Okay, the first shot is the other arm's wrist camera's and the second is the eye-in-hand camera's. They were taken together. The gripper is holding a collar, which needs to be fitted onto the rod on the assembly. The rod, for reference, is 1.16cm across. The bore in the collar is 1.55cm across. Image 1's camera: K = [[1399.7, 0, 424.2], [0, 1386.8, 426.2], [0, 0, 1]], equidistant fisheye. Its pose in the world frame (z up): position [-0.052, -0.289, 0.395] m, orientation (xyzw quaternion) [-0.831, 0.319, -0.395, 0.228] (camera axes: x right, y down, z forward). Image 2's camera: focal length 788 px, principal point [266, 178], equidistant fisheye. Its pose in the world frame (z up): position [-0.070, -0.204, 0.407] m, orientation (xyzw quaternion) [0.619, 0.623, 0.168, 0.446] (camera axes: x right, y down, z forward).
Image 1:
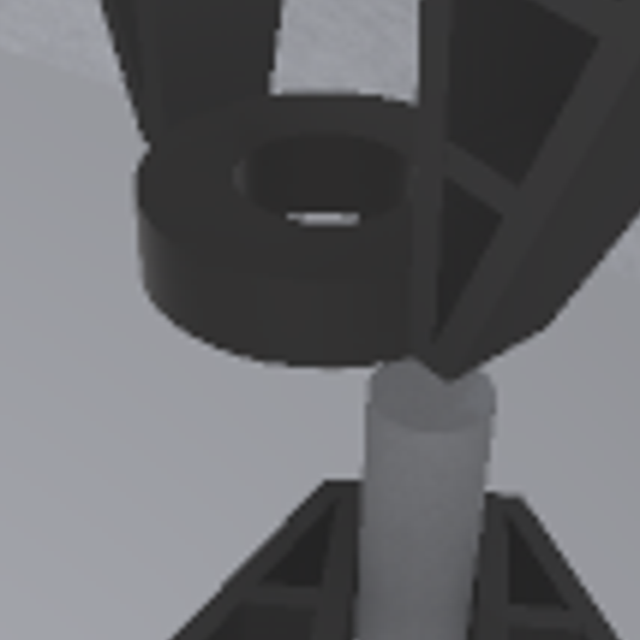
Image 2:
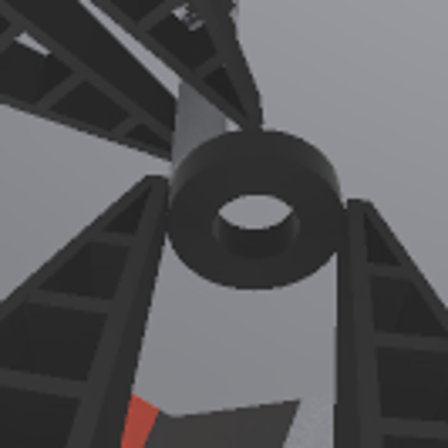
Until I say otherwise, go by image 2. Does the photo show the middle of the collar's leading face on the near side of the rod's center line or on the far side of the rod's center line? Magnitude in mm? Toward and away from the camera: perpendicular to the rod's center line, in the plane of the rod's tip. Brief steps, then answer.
Image 2: leading end at [255, 198], rod at [198, 176]
Image 1: leading end at [324, 259], rod at [432, 392]
Let g be the gap along the axis, d the offset away from image 2's camera, and s the offset to the right in image 2
s ≈ 11.2 mm
In image 2 it looks 3.5 mm out along the axis: 0.62 g + 0.78 d - 0.04 s = 3.5
In image 1 it looks -10.4 mm across the axis (right is positive): 0.64 d - 0.77 s = -10.4
Solving: g = 9.9 mm, d = -2.8 mm
Final answer: Near side, 2.8 mm

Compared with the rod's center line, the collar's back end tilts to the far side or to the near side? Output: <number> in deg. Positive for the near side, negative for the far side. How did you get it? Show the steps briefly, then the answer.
If it were straight, the collar would be seen about 40° from end-on
It's seen about 39° from end-on
Its back end leans 40 - 39 = 1° to the near side, so its leading end points to the far side
Final answer: 1

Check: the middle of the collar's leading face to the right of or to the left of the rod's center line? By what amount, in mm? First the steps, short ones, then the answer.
Leading end at [255, 198], rod at [198, 176]
Gap along the axis ≈ 9.9 mm
Pushed straight on, it lands at [254, 166]
Its miss has a component of 55.7 px right
Scale that way ≈ 4.98 px/mm
Offset = 55.7 / 4.98 = 11.2 mm
Final answer: Right, 11.2 mm
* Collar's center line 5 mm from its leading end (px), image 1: [326, 210]
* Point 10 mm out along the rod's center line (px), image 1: [440, 299]
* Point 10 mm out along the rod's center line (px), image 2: [196, 209]
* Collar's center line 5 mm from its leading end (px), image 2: [255, 215]
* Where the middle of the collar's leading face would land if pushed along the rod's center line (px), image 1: [322, 349]
